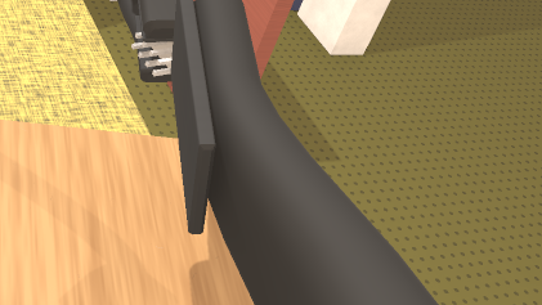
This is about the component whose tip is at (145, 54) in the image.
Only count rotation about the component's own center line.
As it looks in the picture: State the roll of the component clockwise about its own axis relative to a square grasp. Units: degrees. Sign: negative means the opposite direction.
0
